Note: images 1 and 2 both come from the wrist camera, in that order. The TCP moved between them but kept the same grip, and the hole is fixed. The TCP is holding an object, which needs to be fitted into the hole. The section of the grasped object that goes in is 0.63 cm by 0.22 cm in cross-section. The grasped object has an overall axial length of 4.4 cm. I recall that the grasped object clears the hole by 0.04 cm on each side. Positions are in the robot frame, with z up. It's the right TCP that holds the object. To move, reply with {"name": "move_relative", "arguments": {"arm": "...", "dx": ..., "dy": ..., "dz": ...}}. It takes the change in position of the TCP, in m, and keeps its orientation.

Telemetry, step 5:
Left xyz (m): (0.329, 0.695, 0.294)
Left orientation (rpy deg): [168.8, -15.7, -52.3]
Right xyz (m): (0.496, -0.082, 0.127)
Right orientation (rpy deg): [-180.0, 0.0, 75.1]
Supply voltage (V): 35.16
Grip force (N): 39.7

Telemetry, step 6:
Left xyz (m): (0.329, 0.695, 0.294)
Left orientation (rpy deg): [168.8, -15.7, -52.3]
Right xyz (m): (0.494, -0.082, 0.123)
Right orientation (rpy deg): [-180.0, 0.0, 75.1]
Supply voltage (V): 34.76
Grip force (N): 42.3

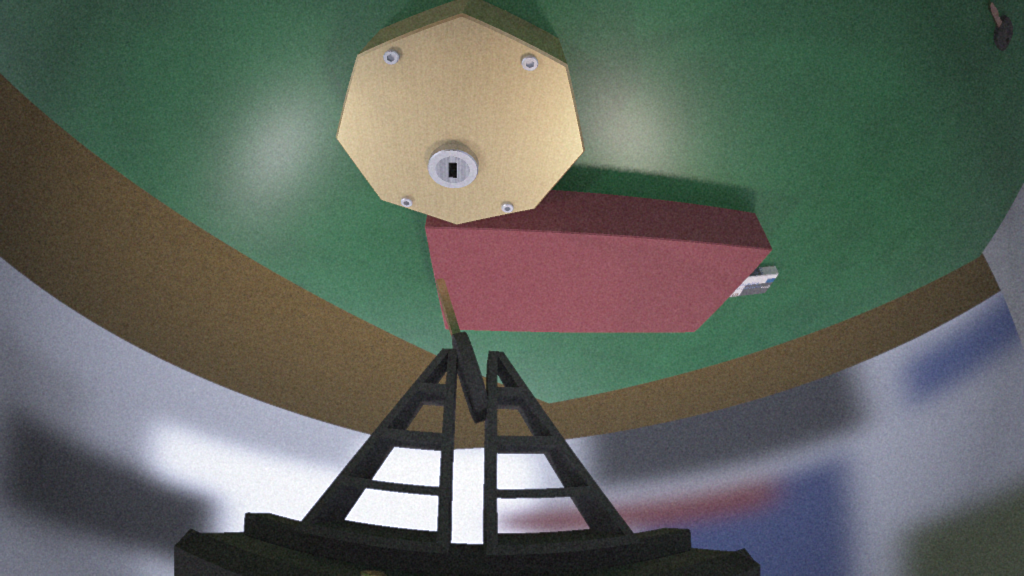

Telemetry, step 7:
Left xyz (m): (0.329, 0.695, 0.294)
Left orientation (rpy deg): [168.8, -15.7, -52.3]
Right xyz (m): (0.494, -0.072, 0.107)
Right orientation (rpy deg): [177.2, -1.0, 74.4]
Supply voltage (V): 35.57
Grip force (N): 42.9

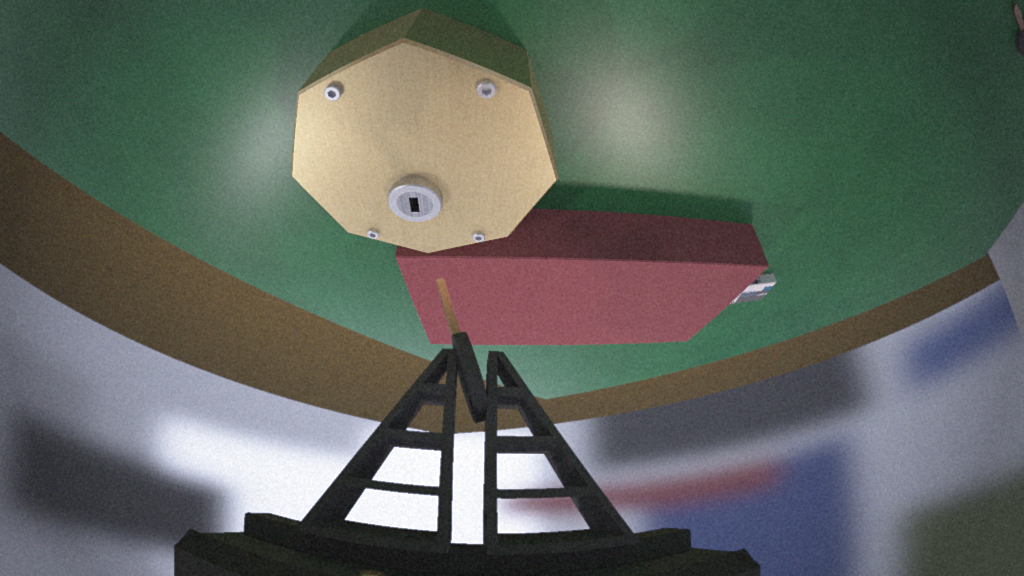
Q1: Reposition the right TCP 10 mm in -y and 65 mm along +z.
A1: {"name": "move_relative", "arguments": {"arm": "right", "dx": 0.000, "dy": -0.010, "dz": 0.065}}
